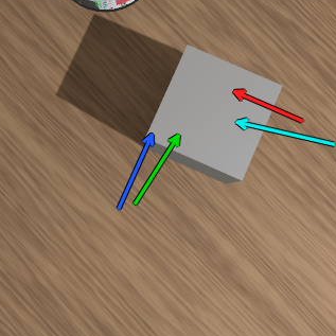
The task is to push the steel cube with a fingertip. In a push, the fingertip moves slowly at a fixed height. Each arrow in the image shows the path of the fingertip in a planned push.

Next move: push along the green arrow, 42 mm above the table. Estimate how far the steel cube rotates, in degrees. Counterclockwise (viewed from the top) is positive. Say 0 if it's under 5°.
-19
